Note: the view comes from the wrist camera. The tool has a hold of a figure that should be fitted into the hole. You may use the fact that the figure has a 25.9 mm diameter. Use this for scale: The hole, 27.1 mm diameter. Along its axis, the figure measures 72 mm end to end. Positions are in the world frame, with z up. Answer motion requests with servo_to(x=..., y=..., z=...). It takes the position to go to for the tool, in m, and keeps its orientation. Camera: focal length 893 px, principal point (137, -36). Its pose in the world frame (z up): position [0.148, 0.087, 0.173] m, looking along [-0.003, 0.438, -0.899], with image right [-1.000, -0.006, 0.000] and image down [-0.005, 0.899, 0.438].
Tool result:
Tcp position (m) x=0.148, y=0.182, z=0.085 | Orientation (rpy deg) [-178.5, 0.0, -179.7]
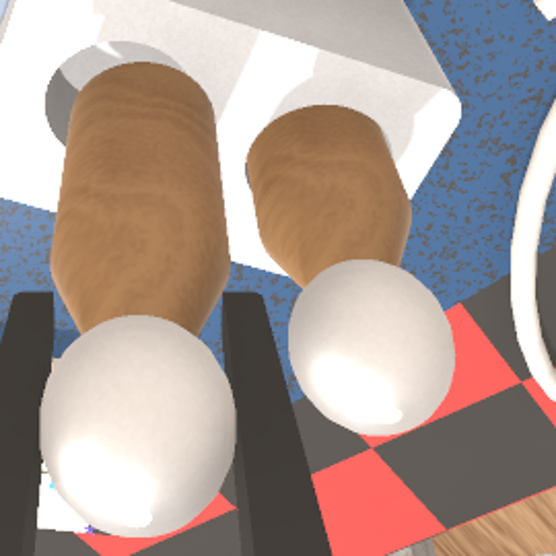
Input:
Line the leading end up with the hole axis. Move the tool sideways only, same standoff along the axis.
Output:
servo_to(x=0.152, y=0.179, z=0.085)
